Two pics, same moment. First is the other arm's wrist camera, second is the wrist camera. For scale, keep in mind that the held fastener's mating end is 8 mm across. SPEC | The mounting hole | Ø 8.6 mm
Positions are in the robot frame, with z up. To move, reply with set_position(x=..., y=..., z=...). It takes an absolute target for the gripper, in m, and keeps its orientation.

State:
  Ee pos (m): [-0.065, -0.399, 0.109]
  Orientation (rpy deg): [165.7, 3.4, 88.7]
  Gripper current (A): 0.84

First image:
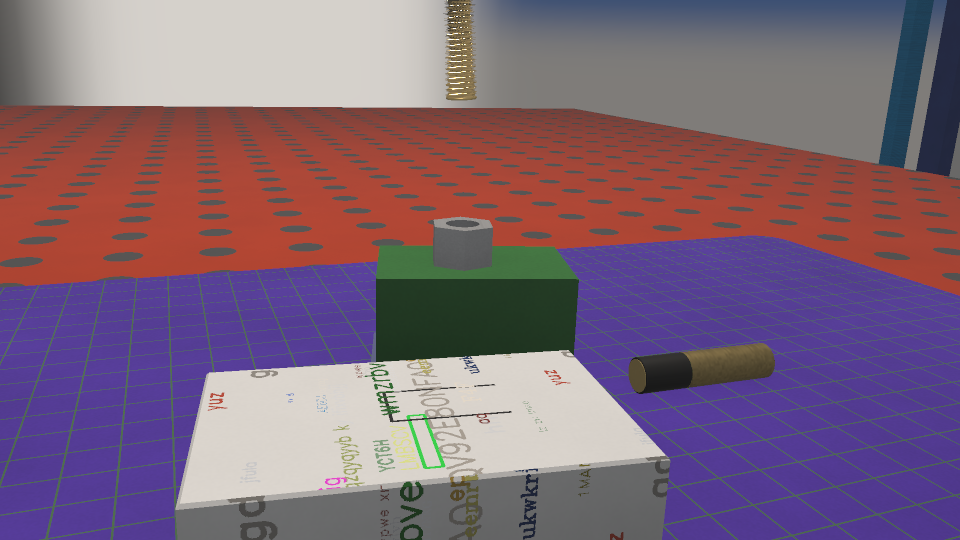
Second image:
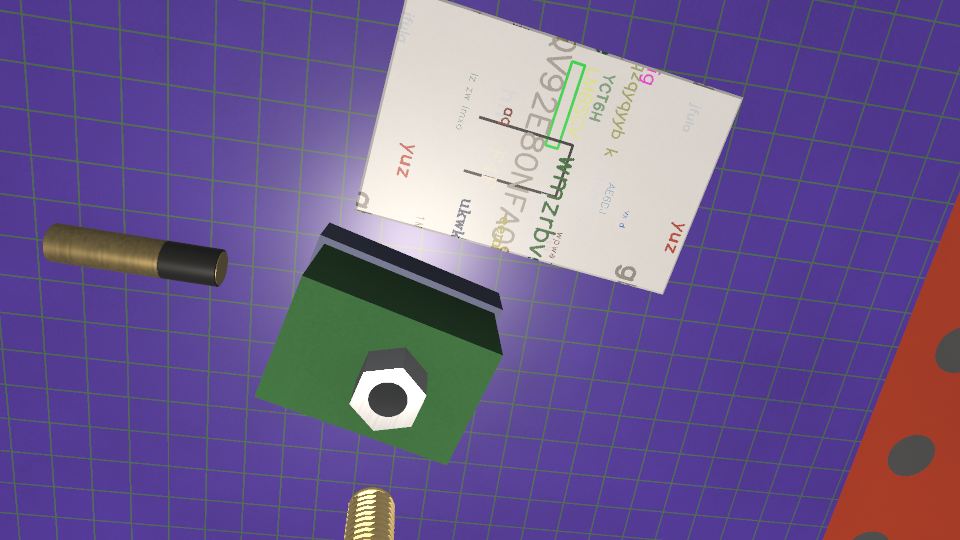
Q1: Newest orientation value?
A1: [165.7, 3.4, 88.7]

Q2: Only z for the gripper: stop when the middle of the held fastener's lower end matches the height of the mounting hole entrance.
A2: set_position(x=-0.065, y=-0.399, z=0.078)

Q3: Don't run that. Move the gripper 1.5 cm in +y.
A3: set_position(x=-0.065, y=-0.384, z=0.109)
